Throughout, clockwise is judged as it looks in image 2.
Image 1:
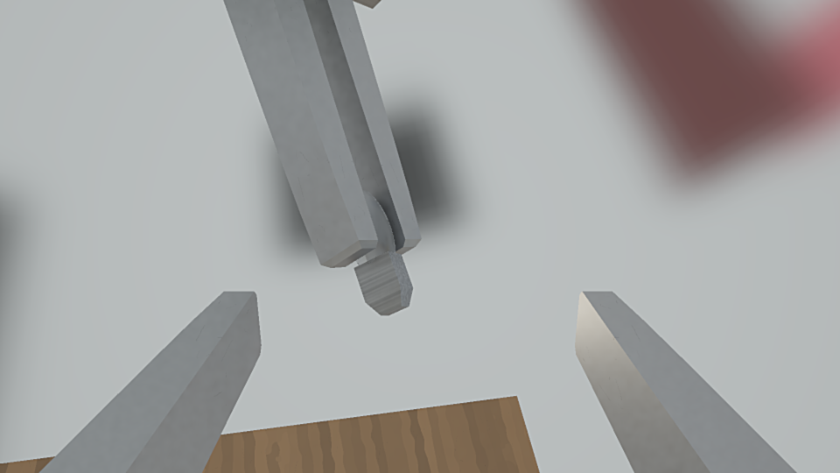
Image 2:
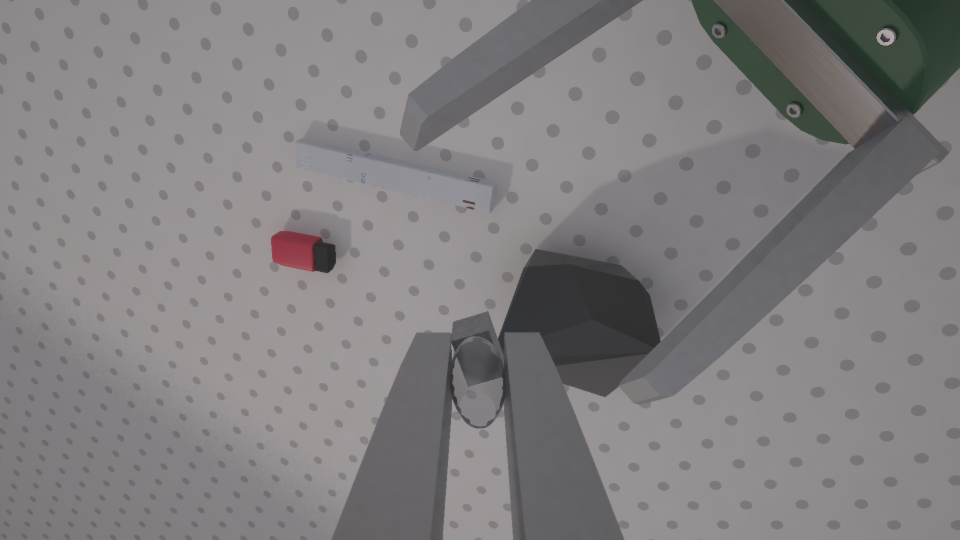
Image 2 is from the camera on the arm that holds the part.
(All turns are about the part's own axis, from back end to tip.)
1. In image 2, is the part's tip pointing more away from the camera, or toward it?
Away
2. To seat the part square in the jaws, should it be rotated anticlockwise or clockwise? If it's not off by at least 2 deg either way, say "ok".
Clockwise
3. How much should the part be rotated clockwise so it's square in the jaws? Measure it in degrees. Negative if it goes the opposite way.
18.1
